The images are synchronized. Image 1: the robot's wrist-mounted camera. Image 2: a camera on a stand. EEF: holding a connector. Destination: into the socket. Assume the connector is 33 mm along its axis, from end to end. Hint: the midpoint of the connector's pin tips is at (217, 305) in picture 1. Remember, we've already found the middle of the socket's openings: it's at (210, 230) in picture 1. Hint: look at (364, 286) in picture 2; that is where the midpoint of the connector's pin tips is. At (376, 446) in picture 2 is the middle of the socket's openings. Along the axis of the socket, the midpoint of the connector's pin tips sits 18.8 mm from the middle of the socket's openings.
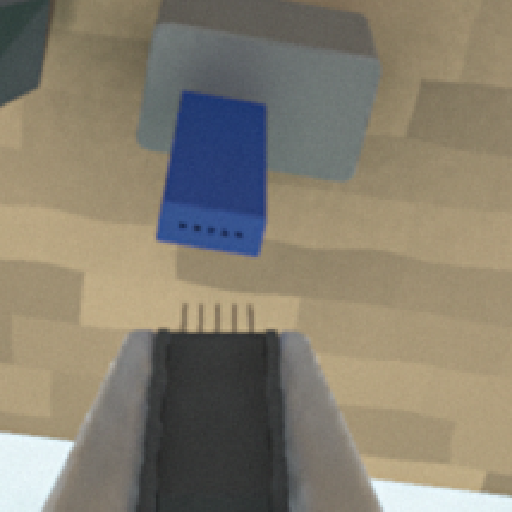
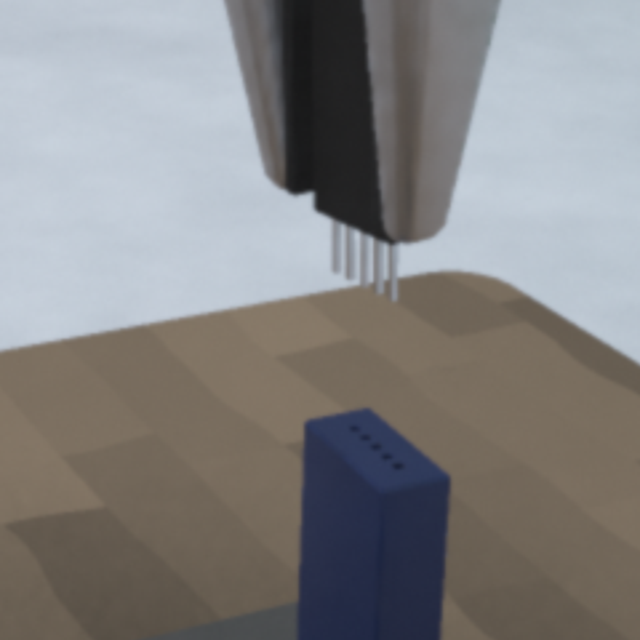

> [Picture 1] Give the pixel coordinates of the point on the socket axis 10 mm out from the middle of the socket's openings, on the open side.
(207, 270)
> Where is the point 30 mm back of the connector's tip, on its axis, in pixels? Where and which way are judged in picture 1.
(214, 484)
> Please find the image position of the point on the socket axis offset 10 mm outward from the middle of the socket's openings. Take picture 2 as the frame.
(379, 364)
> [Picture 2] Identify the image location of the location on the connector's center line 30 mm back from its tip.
(363, 17)
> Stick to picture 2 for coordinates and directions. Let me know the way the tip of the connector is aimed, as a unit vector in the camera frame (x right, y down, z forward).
[0.00, 0.94, 0.34]
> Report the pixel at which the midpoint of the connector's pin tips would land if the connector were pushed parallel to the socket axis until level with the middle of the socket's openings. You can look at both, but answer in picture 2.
(357, 440)
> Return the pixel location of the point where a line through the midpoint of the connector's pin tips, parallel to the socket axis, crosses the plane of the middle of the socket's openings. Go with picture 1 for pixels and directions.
(223, 226)
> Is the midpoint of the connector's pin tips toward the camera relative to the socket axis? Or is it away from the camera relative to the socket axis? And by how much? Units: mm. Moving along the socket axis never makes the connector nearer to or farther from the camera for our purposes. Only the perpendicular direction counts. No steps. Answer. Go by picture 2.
Away, 1.2 mm
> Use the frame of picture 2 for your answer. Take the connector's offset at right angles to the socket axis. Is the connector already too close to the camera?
No
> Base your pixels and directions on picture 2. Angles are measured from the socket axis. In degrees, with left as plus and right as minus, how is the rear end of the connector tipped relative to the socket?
+3°
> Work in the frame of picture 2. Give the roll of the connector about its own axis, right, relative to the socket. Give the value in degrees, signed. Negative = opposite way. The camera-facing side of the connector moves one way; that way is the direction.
9
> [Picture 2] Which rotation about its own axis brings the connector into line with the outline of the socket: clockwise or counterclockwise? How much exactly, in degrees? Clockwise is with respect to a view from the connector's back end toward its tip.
Clockwise, 9°
